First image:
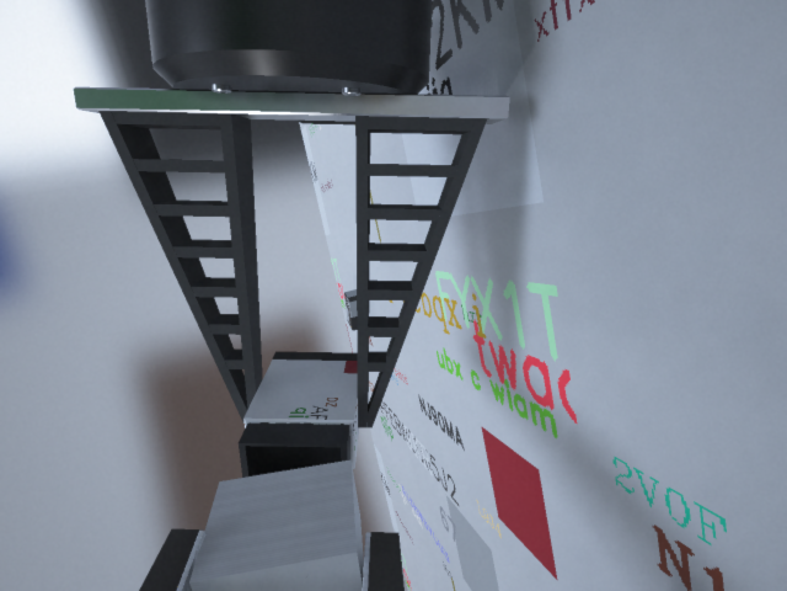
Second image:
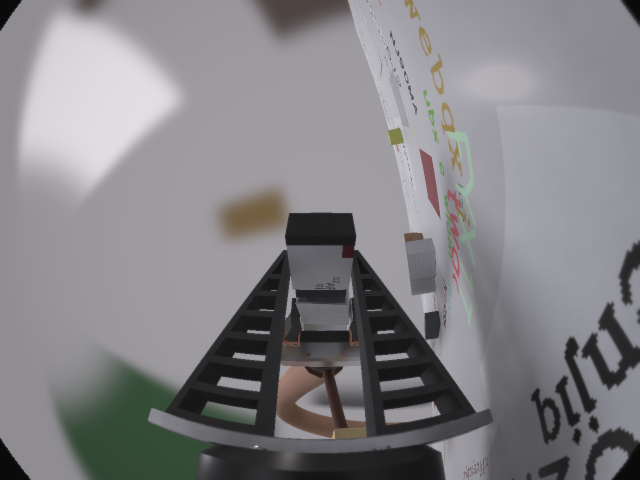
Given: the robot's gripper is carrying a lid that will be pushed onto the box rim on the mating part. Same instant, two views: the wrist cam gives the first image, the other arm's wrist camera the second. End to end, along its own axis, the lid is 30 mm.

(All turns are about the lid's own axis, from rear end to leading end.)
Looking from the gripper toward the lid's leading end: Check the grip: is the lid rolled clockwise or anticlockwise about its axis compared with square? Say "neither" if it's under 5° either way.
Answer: Anticlockwise

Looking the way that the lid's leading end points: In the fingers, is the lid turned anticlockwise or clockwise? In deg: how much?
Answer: 7° anticlockwise

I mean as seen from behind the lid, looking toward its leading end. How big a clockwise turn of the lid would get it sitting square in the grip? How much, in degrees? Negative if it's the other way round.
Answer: 7

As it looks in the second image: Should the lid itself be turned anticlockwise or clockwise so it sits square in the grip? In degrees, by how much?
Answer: 7° anticlockwise
